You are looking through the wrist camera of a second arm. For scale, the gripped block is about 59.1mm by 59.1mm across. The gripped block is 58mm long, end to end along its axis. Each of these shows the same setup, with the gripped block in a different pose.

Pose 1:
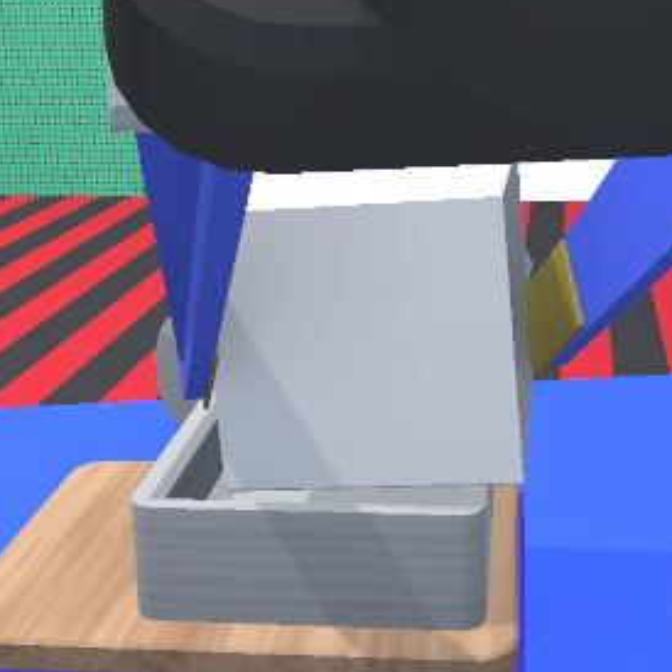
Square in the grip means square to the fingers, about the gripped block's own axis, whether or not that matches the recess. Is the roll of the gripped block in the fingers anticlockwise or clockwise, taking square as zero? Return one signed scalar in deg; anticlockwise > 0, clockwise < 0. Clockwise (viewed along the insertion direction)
-22
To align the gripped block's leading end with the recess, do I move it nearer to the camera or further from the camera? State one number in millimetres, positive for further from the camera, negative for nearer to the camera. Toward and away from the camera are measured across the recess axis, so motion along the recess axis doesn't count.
+5.7
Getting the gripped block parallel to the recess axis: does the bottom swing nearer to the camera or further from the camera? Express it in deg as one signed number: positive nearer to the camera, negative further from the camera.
-1
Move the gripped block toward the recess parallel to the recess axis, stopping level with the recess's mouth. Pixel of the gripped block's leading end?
(394, 447)

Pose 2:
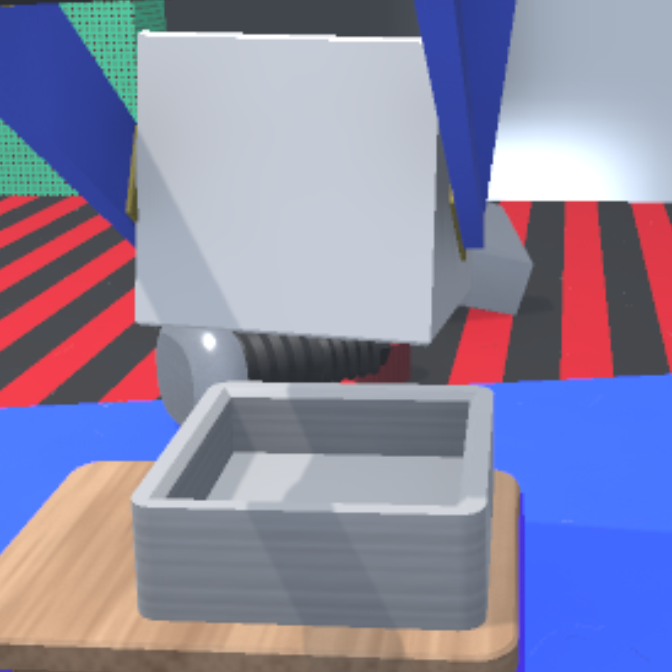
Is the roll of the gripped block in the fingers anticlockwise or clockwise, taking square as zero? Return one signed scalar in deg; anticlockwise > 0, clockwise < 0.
-5
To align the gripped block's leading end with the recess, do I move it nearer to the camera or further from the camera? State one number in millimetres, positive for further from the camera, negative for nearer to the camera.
+2.1
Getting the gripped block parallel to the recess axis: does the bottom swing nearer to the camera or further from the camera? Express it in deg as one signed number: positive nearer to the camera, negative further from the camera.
-5
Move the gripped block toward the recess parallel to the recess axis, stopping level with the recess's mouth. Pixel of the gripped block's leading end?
(322, 443)

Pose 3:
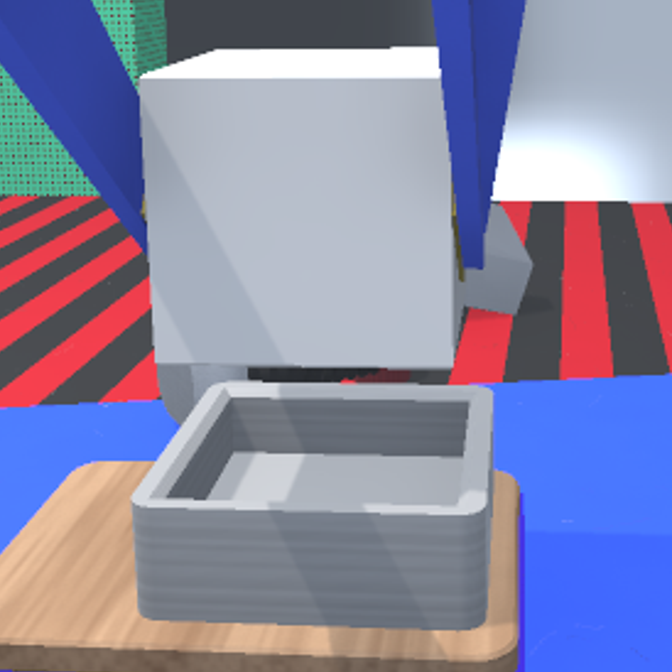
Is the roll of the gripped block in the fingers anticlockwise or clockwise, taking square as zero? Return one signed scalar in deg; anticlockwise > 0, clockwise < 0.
0
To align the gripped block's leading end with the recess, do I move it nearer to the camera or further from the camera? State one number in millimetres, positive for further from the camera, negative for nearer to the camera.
0.0
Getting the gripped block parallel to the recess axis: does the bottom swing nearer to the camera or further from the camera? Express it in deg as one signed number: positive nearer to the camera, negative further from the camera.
0
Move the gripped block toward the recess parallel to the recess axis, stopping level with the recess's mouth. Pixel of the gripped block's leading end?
(329, 439)

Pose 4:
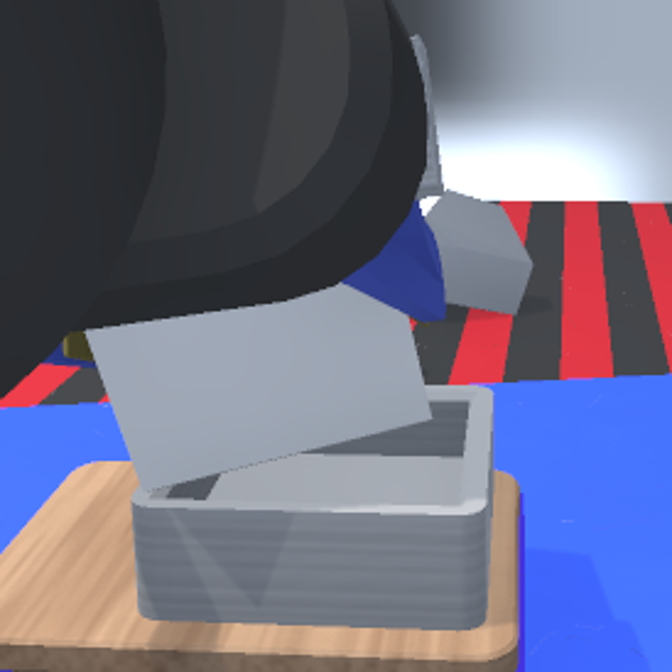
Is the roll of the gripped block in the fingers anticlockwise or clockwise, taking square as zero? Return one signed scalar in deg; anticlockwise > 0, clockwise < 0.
+12
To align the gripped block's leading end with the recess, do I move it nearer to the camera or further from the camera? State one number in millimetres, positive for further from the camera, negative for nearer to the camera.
-1.1
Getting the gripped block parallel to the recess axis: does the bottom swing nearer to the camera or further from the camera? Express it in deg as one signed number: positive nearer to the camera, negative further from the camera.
+12
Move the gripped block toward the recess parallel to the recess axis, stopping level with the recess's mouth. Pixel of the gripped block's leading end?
(285, 439)

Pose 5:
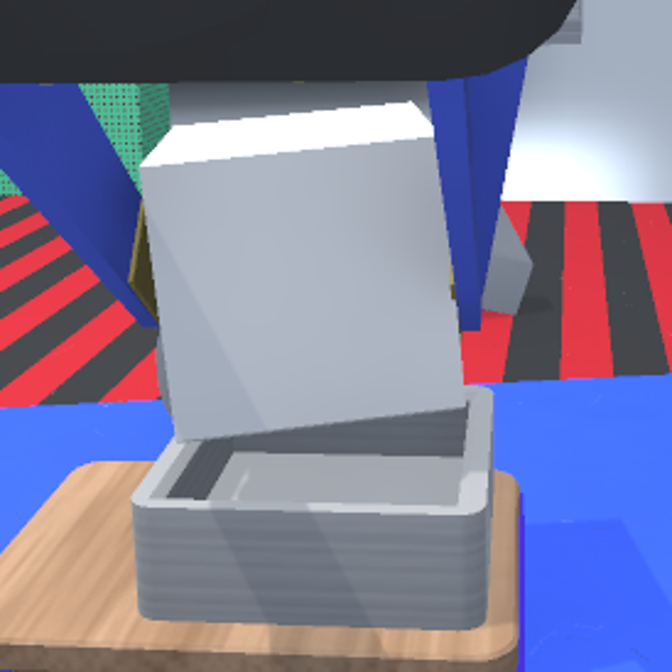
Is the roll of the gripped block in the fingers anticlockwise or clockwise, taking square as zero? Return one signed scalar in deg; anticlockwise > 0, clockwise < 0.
+10
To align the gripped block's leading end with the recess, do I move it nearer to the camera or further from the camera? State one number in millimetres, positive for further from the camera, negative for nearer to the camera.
-6.6
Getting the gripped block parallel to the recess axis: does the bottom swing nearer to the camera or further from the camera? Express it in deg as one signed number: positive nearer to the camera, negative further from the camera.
-1
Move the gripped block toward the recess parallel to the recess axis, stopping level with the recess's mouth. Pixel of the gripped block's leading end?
(321, 428)

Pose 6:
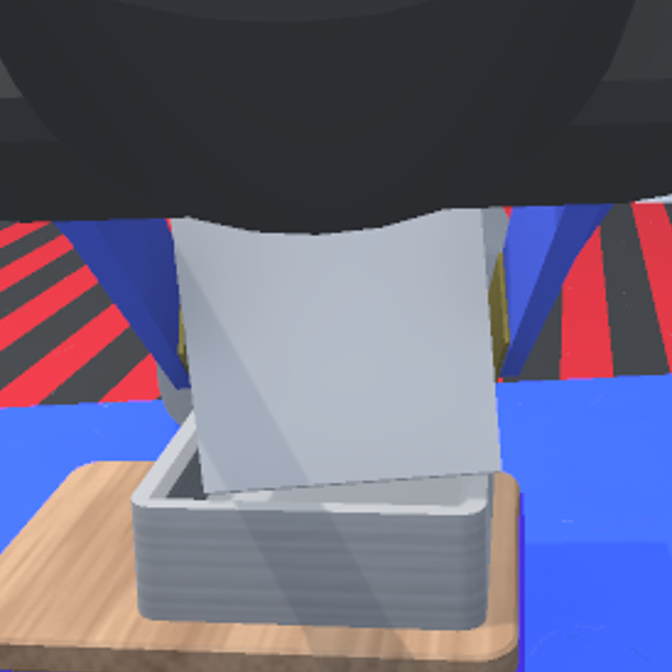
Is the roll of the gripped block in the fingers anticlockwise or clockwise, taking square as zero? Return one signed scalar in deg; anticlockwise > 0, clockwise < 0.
-4
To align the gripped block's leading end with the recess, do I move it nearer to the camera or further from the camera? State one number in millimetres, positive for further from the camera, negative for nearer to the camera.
+2.8
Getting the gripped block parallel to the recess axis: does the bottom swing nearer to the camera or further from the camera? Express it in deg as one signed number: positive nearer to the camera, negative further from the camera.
-2
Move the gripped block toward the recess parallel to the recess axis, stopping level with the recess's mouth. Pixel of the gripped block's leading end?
(362, 442)
